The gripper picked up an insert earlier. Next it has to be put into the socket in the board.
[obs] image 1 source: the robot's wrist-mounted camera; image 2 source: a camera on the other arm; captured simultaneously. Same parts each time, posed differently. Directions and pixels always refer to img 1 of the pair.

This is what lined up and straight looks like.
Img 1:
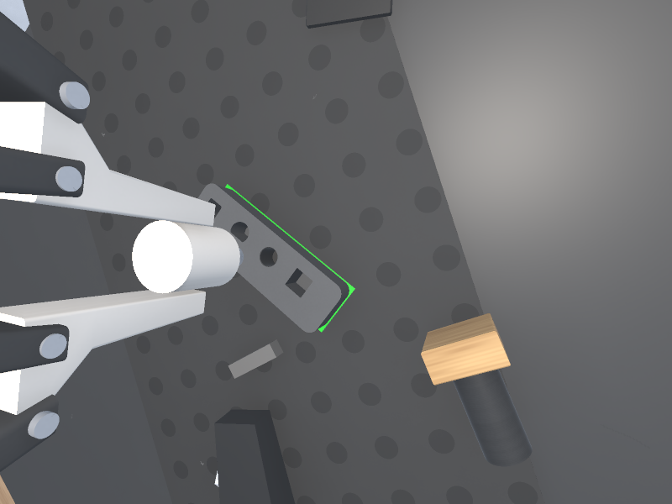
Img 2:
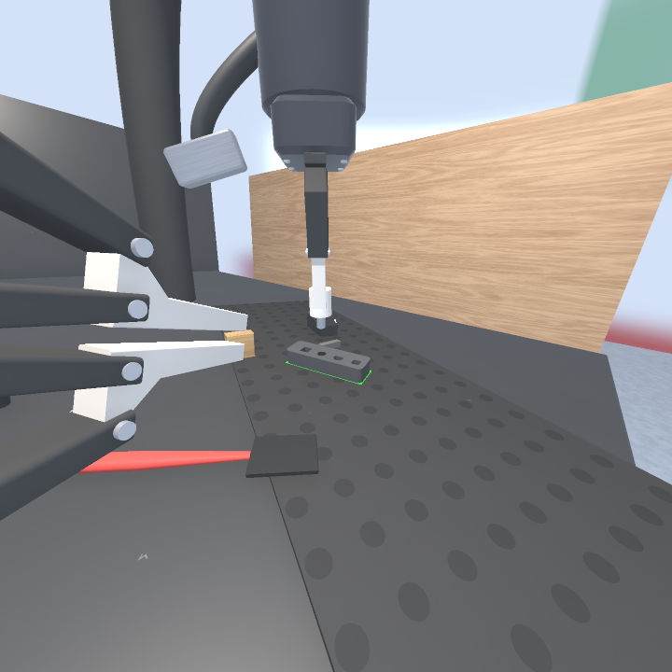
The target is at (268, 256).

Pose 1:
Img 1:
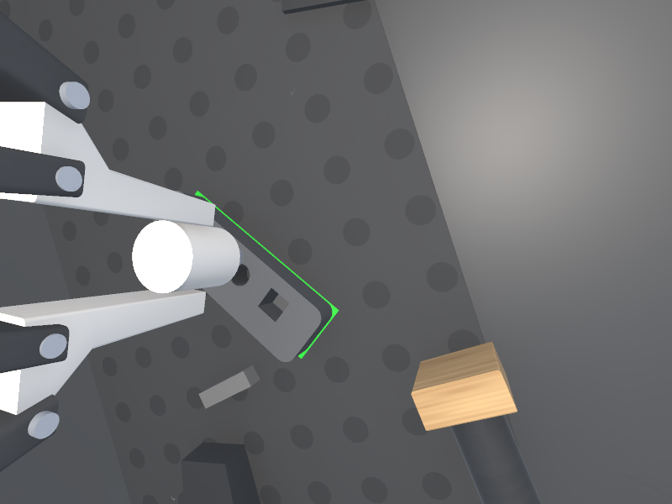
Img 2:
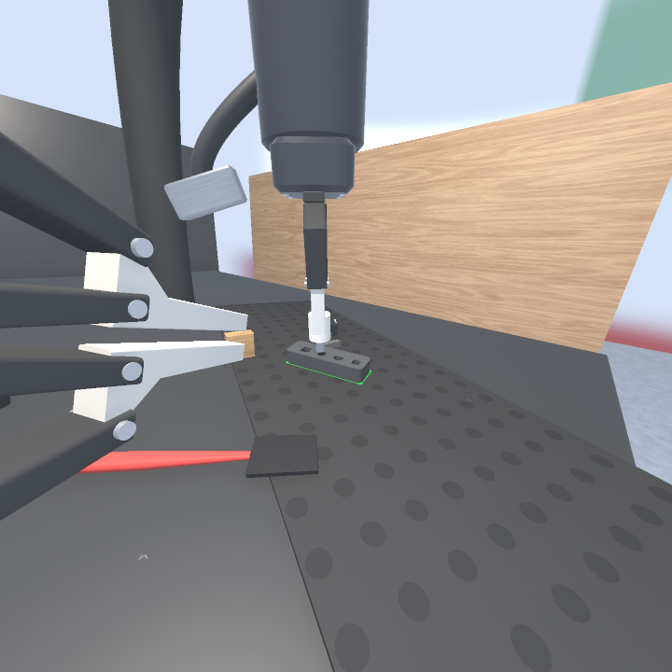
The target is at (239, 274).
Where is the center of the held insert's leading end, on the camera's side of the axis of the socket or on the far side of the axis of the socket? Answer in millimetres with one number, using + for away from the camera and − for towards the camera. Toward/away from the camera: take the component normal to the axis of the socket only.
-3

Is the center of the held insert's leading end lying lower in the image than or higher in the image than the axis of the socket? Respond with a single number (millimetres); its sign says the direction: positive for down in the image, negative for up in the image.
-7

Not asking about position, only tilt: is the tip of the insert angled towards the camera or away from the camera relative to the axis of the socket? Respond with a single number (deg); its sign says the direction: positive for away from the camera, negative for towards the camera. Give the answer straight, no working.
0
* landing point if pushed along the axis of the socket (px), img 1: (244, 256)
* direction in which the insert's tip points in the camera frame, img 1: [0.28, 0.00, 0.96]

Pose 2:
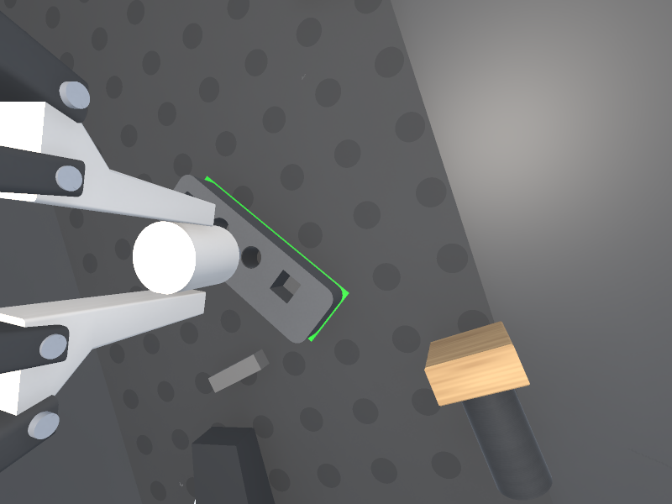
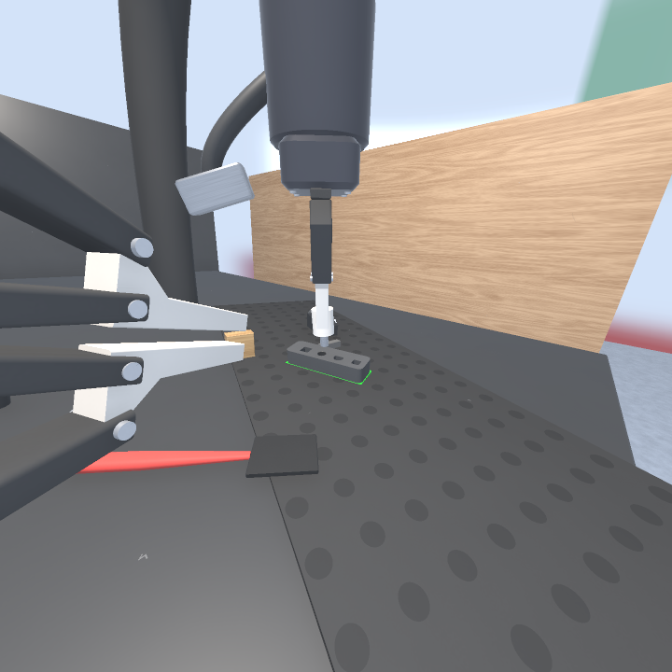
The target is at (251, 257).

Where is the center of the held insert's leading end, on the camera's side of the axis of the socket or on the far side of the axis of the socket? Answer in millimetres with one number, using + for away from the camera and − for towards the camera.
+3

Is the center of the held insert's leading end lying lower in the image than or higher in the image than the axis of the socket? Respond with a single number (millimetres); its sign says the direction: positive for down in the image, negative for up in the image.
-1

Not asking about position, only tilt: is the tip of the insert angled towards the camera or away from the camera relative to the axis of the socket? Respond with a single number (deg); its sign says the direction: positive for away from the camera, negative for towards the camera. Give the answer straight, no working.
+2
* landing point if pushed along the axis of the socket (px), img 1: (244, 253)
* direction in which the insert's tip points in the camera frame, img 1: [0.23, -0.04, 0.97]

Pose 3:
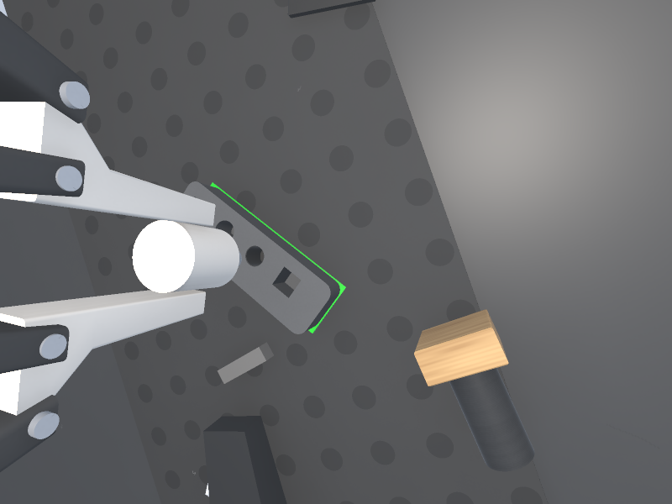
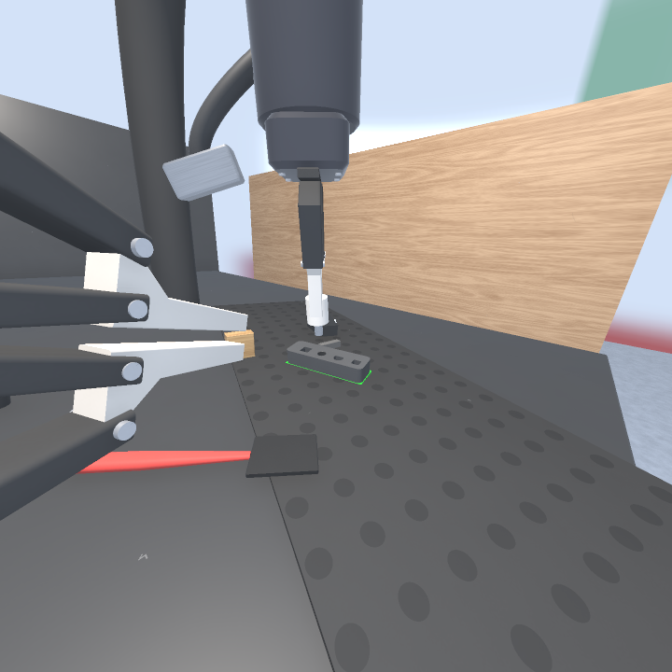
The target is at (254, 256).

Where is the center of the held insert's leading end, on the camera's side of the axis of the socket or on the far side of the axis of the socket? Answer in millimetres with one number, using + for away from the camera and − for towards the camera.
-2

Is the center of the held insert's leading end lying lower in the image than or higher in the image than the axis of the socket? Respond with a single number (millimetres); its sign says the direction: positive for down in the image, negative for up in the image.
+1

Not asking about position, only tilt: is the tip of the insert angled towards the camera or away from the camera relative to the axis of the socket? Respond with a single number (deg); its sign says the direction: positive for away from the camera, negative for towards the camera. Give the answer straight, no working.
+2
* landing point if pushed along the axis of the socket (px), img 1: (259, 258)
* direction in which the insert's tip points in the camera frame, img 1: [0.25, 0.02, 0.97]
